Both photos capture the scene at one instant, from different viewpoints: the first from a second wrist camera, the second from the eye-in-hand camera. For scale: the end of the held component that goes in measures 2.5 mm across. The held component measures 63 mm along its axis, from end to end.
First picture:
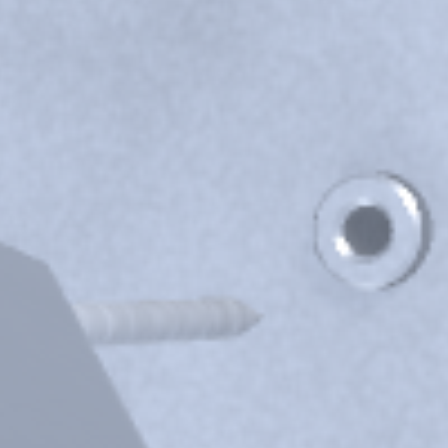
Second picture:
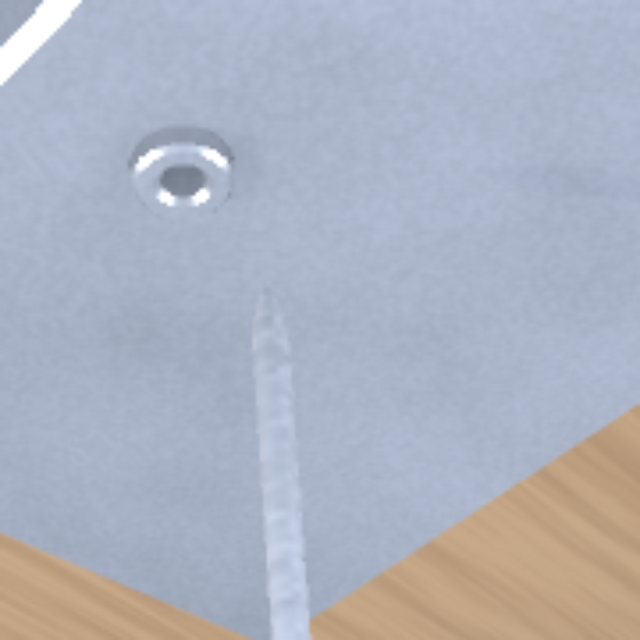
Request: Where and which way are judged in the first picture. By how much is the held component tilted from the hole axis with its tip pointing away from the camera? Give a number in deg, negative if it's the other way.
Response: -3
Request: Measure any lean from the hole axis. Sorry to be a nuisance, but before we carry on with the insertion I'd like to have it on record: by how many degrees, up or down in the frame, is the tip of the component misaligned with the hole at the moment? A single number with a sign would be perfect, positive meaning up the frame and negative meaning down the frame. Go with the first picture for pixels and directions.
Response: -2°
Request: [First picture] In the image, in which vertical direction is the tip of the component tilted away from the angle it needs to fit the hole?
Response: Down
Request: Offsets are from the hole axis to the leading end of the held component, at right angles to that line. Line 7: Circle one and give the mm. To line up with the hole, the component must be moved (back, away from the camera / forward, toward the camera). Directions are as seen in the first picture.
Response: Forward, toward the camera, 2.9 mm
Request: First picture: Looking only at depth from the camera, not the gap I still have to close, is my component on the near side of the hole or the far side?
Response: It's on the far side.
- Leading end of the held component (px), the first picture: (260,317)
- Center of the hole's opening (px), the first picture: (363,231)
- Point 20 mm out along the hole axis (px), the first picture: (226,238)
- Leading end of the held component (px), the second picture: (266,283)
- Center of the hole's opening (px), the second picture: (183,186)
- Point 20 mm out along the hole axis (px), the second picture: (191,407)
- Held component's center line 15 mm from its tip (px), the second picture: (279,463)
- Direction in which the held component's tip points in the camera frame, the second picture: [-0.06, -0.92, 0.38]
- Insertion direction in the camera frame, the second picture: [-0.05, -0.90, 0.44]
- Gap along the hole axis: 10.1 mm
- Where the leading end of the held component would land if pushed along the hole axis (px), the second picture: (260,175)
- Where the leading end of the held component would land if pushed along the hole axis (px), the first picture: (327,309)
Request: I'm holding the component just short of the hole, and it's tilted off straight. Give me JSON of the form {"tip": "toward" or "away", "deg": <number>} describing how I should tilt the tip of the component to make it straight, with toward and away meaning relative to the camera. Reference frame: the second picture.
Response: {"tip": "away", "deg": 3}
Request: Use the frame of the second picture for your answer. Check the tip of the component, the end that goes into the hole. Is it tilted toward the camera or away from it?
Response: Toward the camera
